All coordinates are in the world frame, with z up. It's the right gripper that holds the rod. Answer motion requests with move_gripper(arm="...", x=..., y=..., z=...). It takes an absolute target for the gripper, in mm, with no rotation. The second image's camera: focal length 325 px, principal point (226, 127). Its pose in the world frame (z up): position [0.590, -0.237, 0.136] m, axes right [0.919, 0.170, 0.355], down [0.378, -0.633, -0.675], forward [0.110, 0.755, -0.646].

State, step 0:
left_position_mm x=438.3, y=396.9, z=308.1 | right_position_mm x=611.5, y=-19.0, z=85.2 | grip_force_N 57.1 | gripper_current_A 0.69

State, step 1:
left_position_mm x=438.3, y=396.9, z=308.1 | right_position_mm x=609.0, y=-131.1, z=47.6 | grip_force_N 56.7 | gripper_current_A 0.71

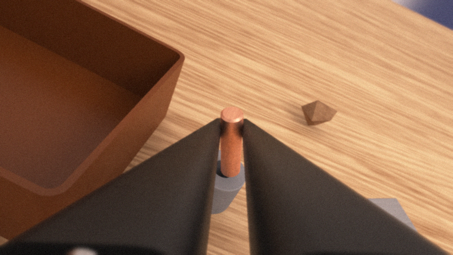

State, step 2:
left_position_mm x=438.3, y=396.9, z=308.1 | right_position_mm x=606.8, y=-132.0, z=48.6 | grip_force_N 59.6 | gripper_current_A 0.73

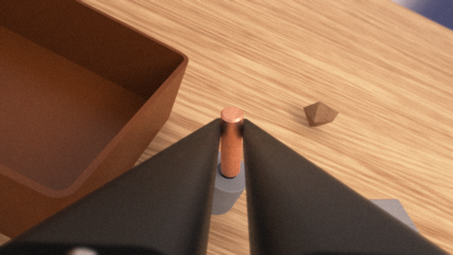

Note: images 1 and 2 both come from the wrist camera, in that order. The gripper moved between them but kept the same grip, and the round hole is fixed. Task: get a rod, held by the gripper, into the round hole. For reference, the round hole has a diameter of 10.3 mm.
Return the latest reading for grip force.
59.6 N
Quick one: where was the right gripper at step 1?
x=609.0, y=-131.1, z=47.6
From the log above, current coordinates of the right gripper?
x=606.8, y=-132.0, z=48.6
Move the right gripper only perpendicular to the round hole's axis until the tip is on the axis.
move_gripper(arm="right", x=606.2, y=-128.7, z=48.6)
